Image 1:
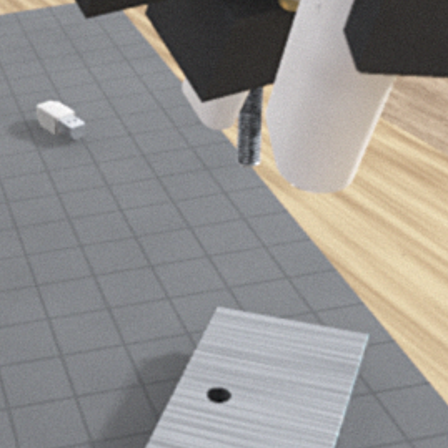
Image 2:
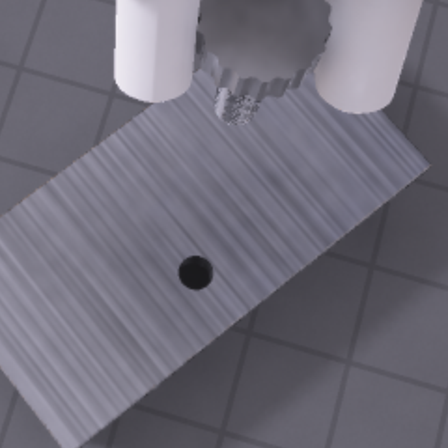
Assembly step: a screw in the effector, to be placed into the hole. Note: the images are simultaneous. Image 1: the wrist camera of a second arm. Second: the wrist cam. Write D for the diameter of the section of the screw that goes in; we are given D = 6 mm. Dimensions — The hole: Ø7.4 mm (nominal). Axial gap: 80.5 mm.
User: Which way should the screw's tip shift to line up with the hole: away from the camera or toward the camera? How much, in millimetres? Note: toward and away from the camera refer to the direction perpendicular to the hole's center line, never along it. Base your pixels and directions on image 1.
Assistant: Away, 3 mm
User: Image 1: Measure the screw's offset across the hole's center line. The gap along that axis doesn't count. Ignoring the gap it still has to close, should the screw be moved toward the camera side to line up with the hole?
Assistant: No
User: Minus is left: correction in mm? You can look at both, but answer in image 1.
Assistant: -5 mm
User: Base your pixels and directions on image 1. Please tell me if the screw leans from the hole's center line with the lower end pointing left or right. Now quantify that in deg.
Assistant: Right, 1°
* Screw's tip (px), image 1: [248, 162]
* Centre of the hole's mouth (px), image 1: [218, 395]
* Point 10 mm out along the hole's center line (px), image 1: [219, 369]
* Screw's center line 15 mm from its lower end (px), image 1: [250, 105]
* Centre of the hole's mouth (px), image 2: [195, 272]
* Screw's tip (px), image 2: [235, 105]
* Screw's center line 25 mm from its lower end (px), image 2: [259, 32]
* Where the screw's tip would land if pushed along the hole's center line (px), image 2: [187, 247]
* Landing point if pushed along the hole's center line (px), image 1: [234, 403]
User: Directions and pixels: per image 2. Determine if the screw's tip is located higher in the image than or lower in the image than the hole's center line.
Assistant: Higher
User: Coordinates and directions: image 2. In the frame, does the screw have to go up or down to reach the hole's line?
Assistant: It has to go down in the frame.
